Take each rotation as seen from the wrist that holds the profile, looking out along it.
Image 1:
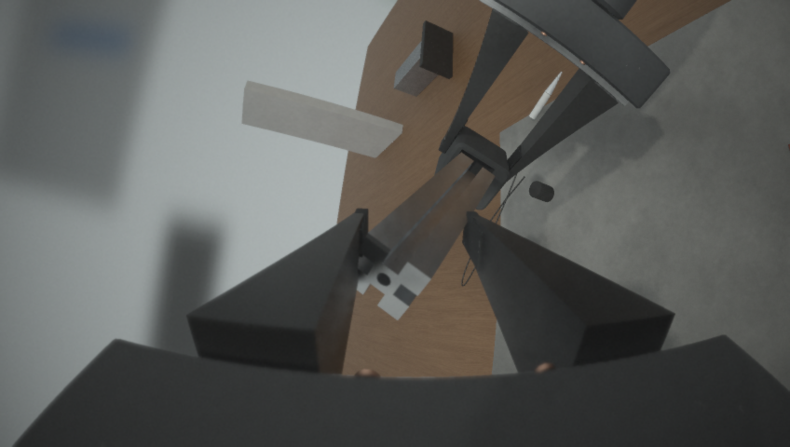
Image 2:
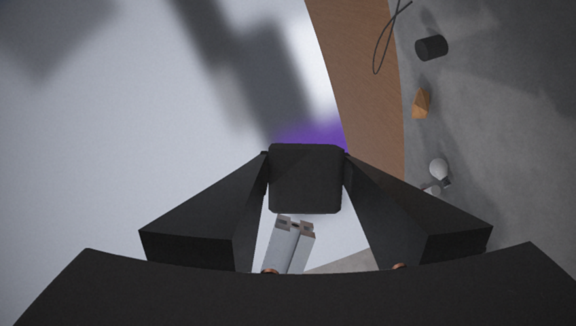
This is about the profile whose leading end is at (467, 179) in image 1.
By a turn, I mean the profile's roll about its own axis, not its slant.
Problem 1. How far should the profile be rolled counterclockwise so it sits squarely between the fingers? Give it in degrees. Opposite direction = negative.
25.7

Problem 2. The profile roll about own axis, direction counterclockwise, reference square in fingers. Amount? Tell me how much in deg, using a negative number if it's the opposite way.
-25.7

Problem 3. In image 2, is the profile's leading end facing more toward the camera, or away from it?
toward
